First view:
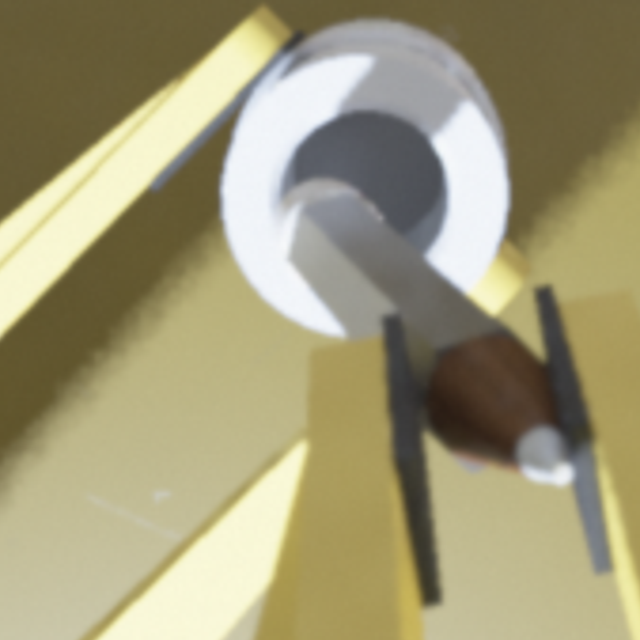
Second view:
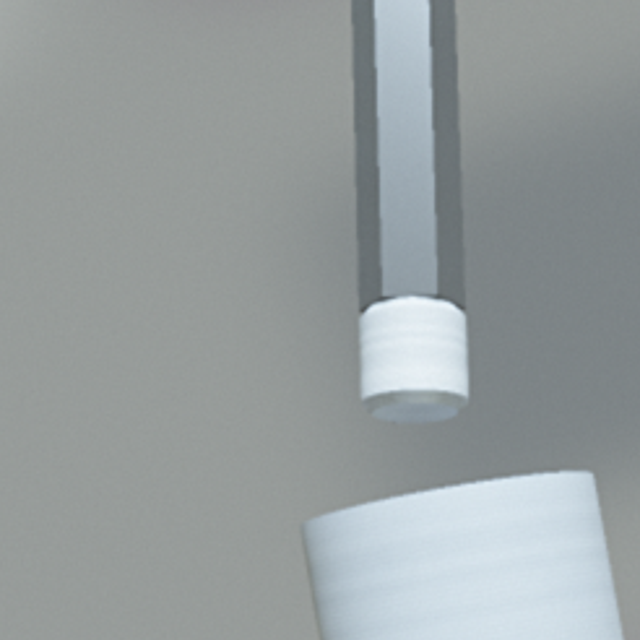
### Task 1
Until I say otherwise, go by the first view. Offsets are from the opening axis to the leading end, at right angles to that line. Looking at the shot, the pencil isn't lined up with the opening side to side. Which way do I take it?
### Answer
Right
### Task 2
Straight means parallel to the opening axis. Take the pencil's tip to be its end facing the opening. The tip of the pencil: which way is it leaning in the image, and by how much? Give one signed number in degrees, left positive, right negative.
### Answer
10°
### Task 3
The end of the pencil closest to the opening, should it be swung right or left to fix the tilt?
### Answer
It should be swung right.
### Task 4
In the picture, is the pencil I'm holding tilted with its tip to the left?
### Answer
Yes
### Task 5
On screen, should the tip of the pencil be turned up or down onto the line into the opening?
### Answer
down
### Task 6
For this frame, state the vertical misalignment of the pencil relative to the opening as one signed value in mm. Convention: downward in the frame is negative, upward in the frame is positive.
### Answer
-2.2 mm
